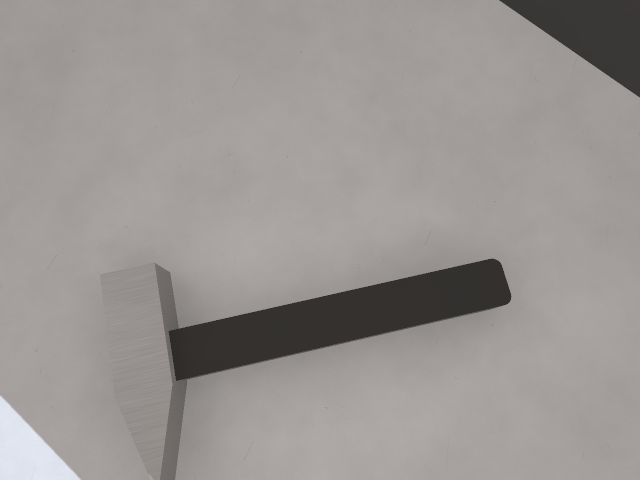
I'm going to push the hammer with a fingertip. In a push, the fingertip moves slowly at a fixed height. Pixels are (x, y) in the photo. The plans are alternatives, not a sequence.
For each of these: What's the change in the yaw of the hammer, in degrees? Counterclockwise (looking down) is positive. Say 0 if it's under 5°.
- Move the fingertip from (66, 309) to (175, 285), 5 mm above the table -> -35
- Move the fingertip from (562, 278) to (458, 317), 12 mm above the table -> 0
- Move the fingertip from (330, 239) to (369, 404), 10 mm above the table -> -34
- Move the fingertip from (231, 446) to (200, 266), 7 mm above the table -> 61
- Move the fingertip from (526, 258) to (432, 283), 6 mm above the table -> 0
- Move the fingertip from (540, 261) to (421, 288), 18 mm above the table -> 0
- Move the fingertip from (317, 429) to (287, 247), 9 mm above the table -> 42
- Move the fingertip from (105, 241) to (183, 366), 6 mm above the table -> 0
